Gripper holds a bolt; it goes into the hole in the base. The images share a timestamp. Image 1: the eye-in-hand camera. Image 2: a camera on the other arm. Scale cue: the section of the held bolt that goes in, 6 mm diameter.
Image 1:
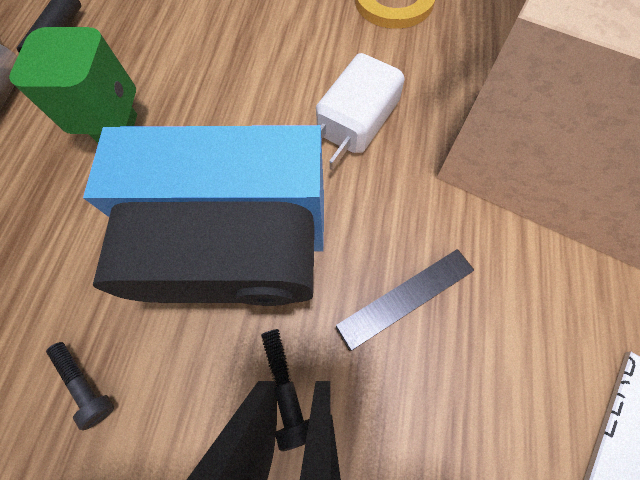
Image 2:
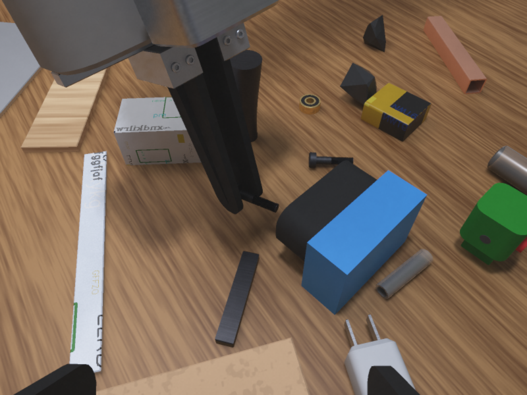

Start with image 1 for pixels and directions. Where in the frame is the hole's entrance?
(264, 300)
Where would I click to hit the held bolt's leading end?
(269, 332)
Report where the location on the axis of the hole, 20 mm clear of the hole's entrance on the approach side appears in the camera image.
(259, 368)
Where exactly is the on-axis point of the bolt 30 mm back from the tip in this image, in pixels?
(297, 436)
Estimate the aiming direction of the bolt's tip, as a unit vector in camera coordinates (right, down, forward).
[-0.31, -0.88, 0.36]
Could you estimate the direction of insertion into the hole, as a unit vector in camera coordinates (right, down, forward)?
[0.01, -0.93, 0.37]
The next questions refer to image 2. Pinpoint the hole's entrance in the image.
(291, 214)
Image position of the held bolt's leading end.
(277, 208)
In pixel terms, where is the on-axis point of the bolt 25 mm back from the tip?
(240, 193)
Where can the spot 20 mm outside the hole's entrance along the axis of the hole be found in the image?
(267, 195)
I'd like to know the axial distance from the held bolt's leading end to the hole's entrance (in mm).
9.5 mm
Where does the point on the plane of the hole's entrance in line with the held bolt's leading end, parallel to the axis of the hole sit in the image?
(288, 217)
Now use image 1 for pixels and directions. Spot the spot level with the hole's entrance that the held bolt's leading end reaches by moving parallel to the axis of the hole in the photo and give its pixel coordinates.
(271, 301)
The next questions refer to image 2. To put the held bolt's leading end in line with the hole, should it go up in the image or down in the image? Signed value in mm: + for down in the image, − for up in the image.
-2.4
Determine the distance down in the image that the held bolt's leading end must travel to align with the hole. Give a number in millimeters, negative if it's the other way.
-2.4
